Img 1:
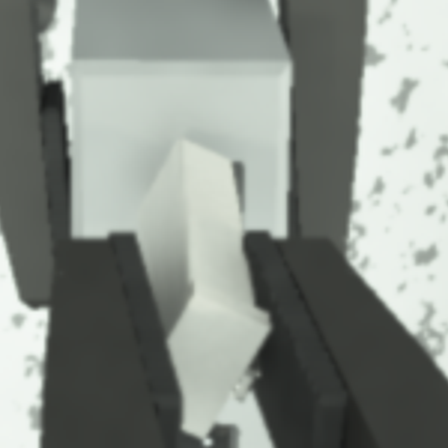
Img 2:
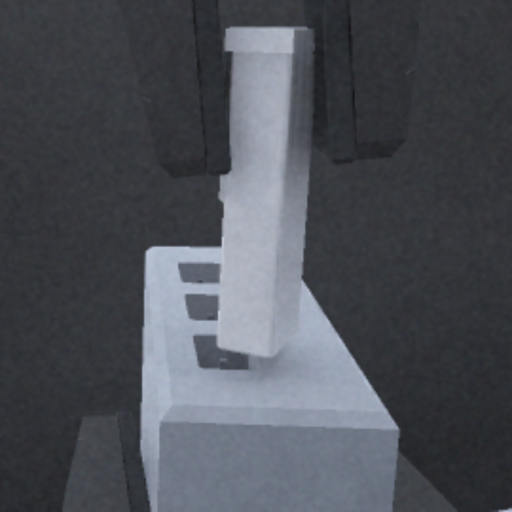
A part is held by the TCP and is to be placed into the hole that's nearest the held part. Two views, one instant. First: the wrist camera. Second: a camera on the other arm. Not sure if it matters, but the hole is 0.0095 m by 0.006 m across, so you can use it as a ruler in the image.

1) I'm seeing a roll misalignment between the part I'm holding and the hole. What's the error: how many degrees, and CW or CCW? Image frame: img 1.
26° CW

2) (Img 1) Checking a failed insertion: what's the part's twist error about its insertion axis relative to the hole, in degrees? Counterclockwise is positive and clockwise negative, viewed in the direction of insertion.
-26°

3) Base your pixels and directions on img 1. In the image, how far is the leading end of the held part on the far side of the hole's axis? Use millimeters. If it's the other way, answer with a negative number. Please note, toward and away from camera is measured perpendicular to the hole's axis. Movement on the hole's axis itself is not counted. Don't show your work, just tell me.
-3

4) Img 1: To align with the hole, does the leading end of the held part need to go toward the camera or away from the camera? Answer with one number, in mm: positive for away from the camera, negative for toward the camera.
3

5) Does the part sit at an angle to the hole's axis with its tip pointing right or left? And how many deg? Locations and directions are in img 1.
1° right

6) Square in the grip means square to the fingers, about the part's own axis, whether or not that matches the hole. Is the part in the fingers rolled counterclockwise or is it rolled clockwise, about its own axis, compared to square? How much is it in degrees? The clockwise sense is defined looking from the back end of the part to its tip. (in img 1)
24° clockwise

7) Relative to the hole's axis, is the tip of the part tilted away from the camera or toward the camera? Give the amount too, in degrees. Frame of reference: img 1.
0°
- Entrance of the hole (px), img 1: [211, 206]
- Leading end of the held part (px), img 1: [183, 187]
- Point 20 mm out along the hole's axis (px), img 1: [227, 316]
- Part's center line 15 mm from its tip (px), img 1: [190, 267]
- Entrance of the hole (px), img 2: [225, 351]
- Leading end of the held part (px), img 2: [258, 340]
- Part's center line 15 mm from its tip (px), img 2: [267, 188]
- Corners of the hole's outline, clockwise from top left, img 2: [192, 334], [249, 335], [262, 370], [199, 368]
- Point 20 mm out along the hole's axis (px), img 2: [234, 155]
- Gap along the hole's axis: 2 mm
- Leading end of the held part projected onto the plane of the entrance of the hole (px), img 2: [256, 363]
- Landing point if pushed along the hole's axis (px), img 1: [182, 176]

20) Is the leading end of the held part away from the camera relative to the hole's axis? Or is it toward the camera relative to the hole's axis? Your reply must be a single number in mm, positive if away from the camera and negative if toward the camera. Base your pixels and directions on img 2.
-3
